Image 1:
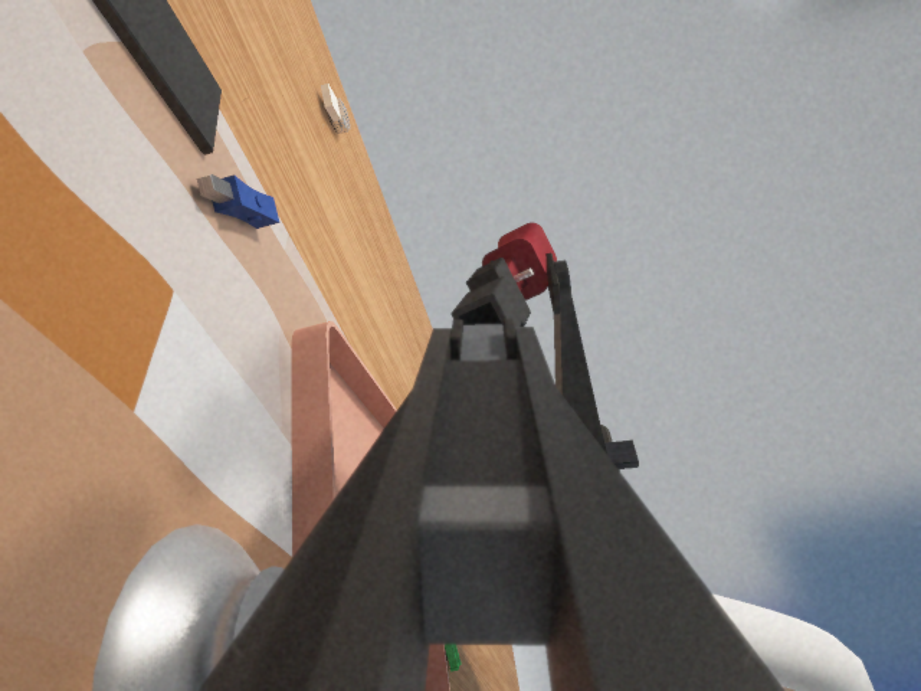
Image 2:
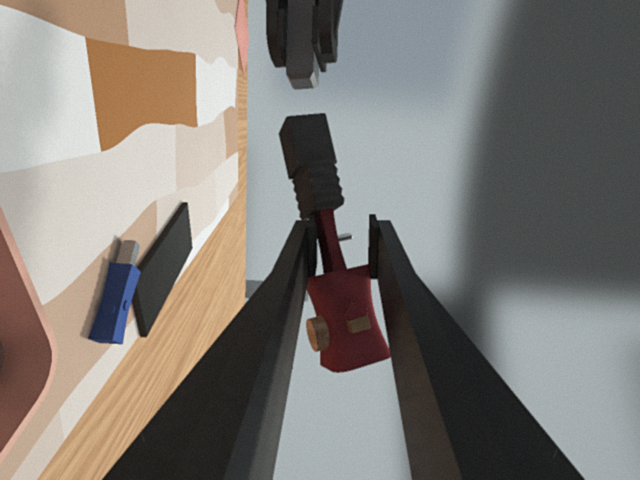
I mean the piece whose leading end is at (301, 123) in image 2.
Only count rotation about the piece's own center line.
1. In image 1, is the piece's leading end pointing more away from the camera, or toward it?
Toward
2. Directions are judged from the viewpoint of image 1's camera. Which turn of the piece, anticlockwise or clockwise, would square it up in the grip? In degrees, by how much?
Clockwise, 20.8°
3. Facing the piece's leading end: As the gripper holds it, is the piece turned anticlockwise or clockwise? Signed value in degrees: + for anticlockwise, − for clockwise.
20.8
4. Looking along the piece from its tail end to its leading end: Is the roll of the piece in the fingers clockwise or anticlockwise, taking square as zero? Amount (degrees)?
Clockwise, 20.8°
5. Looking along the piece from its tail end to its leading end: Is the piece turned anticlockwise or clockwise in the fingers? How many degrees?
Clockwise, 20.8°
